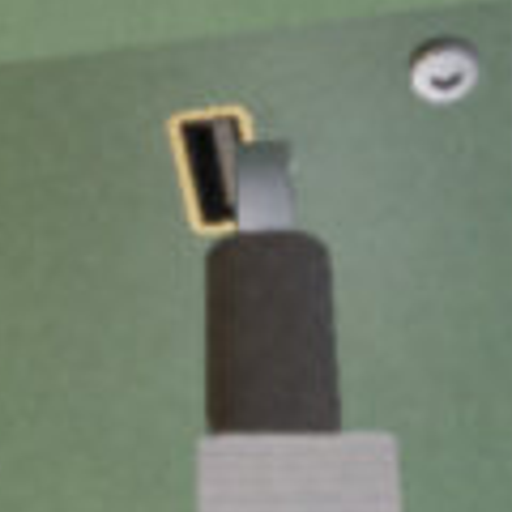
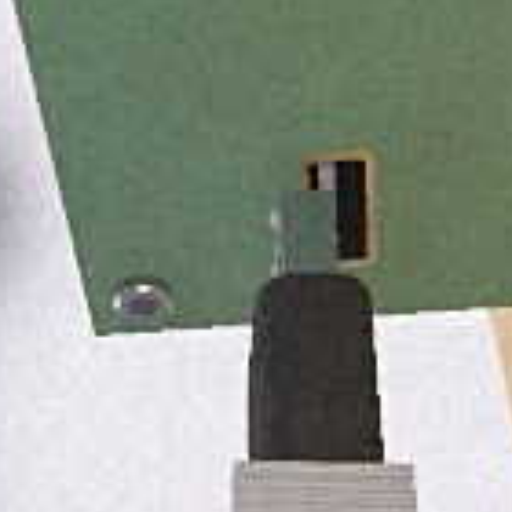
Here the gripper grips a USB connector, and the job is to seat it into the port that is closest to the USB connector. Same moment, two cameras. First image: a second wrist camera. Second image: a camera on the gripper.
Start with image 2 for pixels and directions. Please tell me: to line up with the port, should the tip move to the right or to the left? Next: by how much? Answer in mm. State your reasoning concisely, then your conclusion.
Tip at (301, 237), port at (338, 212)
Gap along the axis ≈ 2.7 mm
Pushed straight in, it lands at (300, 214)
Its miss has a component of 38.7 px to the left
Scale that way ≈ 11.37 px/mm
Offset = 38.7 / 11.37 = 3.4 mm
=> Right, 3.4 mm
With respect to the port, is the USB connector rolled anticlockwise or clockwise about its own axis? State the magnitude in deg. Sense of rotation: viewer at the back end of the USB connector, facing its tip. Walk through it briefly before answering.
Across its tip, its midline runs from (275, 237) to (327, 238)
Matched to the port, that would run from (275, 239) to (327, 235)
So it's rolled about 8° clockwise
=> Clockwise, 8°
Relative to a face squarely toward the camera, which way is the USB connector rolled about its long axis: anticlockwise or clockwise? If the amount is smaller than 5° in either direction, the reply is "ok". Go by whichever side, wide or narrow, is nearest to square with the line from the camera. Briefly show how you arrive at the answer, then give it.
Across its tip, its midline runs from (275, 237) to (327, 238)
Square to the camera, that would run from (275, 239) to (327, 235)
So it's rolled about 7° clockwise
=> Clockwise
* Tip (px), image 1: (261, 192)
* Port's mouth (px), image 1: (219, 172)
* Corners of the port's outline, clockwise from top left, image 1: (176, 120), (238, 112), (258, 220), (200, 227)
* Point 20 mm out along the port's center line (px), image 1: (223, 364)
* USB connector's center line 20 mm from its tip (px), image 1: (269, 388)
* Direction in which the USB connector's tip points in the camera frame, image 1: [0.00, -0.83, 0.55]
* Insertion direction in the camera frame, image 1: [0.00, -0.83, 0.55]
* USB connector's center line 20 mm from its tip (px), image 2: (310, 419)
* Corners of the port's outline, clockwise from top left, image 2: (307, 162), (365, 157), (368, 259), (314, 263)
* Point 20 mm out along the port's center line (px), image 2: (351, 390)
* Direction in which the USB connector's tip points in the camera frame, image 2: [0.00, -0.83, 0.55]
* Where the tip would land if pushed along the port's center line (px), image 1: (260, 167)
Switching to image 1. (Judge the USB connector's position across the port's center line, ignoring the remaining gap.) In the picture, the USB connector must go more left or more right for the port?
More left
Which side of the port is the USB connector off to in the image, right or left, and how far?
Right, 3.4 mm
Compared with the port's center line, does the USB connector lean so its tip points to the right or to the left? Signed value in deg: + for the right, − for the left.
0
